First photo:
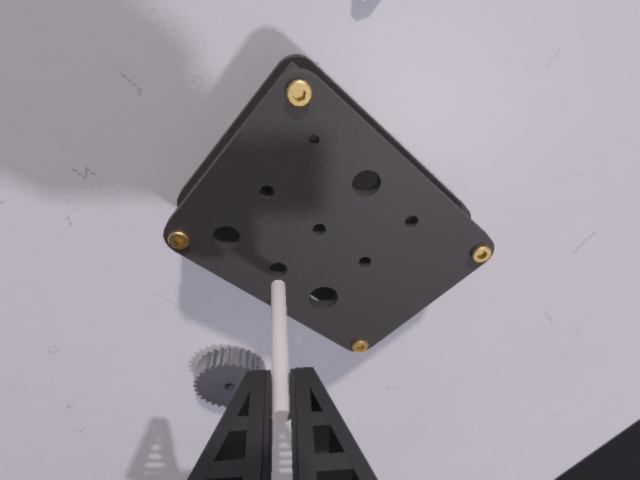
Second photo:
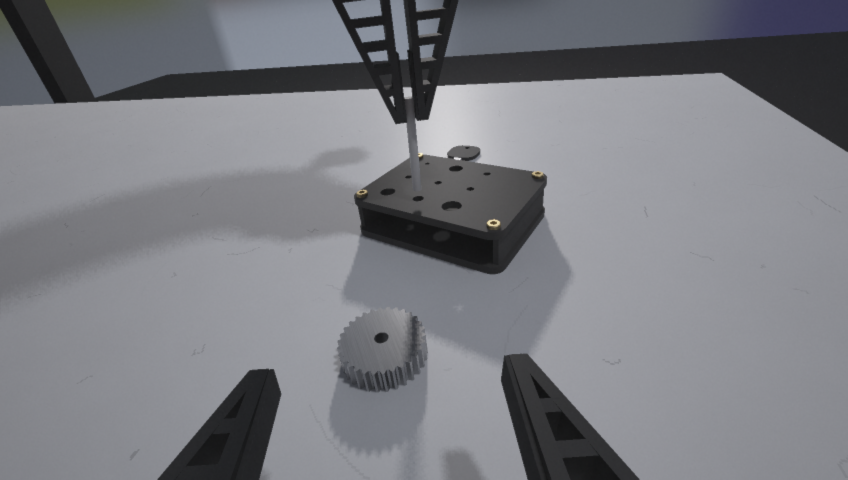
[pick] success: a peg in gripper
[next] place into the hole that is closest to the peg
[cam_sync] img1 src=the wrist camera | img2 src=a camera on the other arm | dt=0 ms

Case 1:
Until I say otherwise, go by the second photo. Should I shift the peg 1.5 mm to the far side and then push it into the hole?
Not yet. Swing the peg's tail end 2° to the near side, pivoting on its tip. Then make that move, and slide it straight in.
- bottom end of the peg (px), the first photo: (278, 285)
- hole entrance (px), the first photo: (278, 269)
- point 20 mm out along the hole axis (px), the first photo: (277, 312)
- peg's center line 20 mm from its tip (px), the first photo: (279, 330)
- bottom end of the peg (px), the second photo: (417, 189)
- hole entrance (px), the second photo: (418, 198)
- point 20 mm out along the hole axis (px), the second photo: (414, 163)
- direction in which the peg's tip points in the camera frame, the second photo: [0.08, 0.86, 0.50]
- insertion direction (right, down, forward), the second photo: [0.10, 0.84, 0.53]
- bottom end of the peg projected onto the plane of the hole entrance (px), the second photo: (418, 199)
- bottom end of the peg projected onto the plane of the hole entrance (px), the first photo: (278, 273)
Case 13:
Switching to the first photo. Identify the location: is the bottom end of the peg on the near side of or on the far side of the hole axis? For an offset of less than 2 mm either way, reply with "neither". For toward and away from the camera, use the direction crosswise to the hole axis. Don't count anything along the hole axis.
neither
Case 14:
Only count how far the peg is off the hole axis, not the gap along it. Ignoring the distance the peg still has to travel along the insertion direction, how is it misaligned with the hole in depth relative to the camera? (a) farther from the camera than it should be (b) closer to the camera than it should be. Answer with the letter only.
a
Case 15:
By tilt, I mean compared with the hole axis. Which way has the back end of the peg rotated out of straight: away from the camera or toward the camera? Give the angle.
Toward the camera, 2°
